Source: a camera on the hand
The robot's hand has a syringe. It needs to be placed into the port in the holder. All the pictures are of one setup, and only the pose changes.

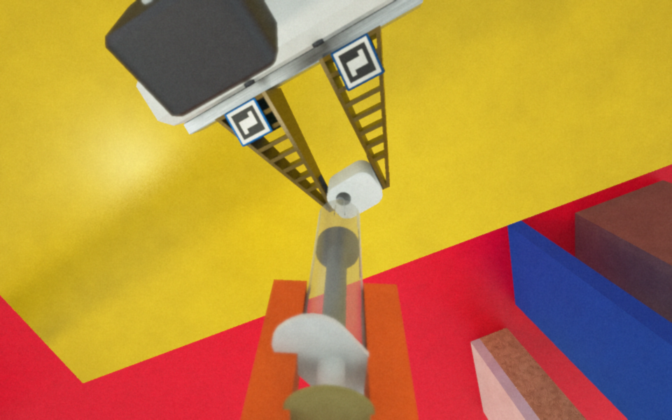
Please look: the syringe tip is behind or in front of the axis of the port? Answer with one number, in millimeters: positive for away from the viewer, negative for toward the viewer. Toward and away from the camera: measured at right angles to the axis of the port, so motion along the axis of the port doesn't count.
0.3
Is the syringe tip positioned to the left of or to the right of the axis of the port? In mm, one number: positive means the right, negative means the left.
-1.6
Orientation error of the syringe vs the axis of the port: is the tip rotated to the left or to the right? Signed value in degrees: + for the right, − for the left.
0.0
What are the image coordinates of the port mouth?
x=343, y=198

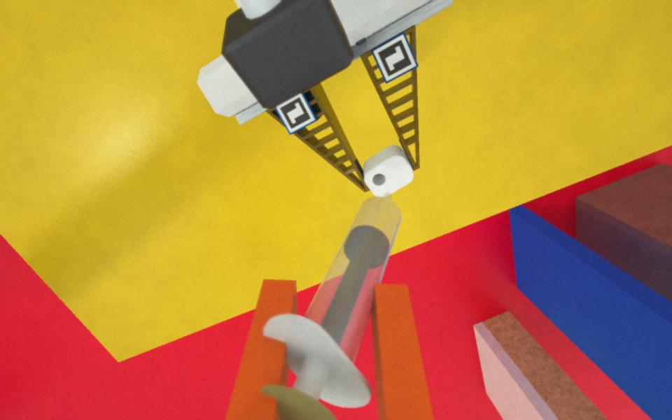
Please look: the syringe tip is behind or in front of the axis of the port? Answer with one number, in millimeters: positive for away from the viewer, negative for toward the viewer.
-6.4
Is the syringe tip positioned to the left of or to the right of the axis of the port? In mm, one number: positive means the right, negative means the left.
3.0
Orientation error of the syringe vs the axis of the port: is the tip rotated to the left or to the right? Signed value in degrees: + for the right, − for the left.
17.5
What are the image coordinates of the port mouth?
x=379, y=179

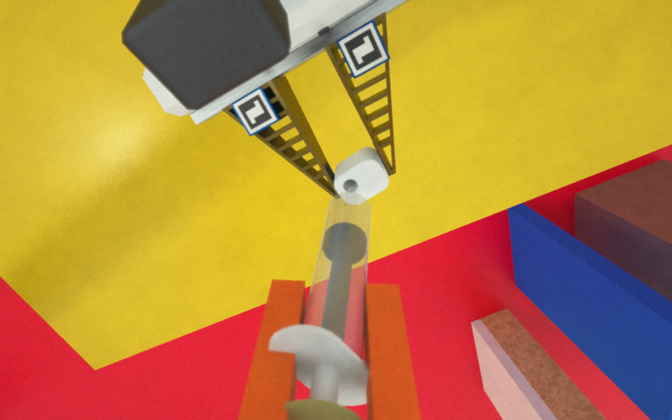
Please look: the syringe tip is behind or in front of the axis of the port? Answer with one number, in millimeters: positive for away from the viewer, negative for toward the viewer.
-1.8
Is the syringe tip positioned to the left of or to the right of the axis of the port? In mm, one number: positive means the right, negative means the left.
0.8
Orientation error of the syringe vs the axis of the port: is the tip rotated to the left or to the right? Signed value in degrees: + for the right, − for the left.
5.0
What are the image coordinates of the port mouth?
x=350, y=186

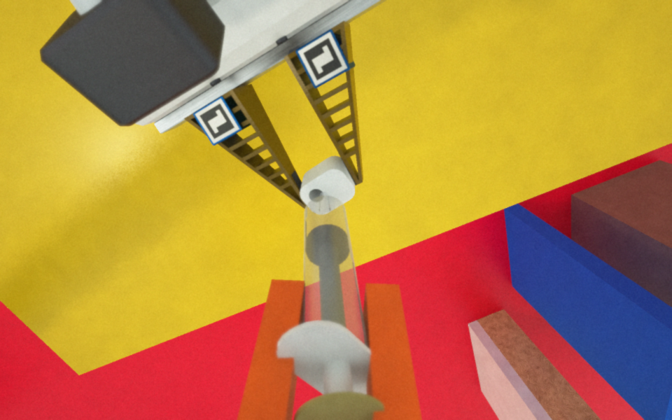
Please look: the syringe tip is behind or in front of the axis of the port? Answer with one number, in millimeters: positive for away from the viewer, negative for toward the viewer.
-1.9
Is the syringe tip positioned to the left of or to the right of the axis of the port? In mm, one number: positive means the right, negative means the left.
3.6
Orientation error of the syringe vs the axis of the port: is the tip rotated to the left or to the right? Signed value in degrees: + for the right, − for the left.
-5.2
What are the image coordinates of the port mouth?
x=316, y=195

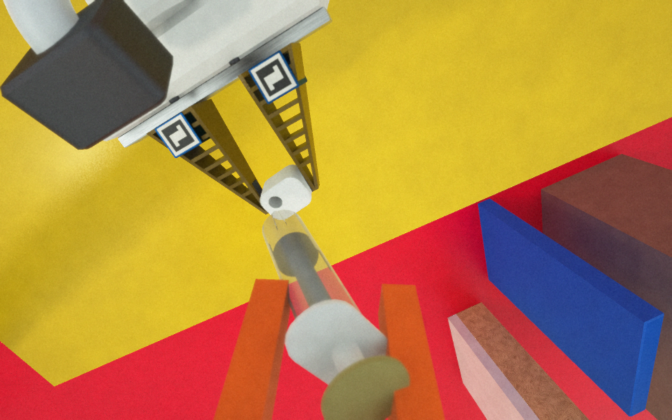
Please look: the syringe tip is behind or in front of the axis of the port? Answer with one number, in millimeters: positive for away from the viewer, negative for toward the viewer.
-2.7
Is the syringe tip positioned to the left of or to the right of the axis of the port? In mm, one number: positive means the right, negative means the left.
1.3
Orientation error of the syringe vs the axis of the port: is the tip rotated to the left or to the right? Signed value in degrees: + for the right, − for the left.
-15.6
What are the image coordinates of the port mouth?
x=275, y=202

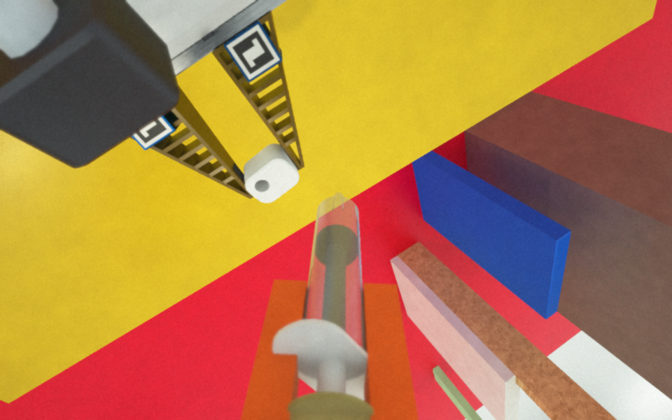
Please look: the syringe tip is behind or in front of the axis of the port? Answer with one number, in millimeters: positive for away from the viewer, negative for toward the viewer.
6.4
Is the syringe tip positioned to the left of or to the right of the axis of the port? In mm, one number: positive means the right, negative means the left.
34.1
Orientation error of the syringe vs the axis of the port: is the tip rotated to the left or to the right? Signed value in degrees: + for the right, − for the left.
13.9
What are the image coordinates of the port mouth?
x=262, y=186

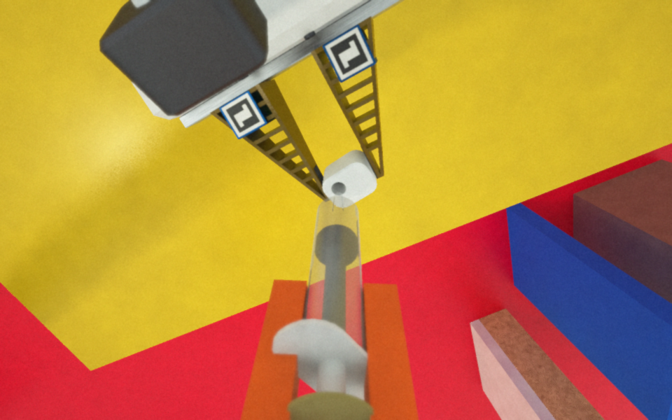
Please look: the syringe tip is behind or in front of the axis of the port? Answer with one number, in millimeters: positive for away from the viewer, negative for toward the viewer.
0.0
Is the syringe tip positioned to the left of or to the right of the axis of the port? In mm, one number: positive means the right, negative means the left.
0.0
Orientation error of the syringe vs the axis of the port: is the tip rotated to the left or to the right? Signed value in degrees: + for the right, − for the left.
0.0
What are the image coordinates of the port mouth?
x=338, y=188
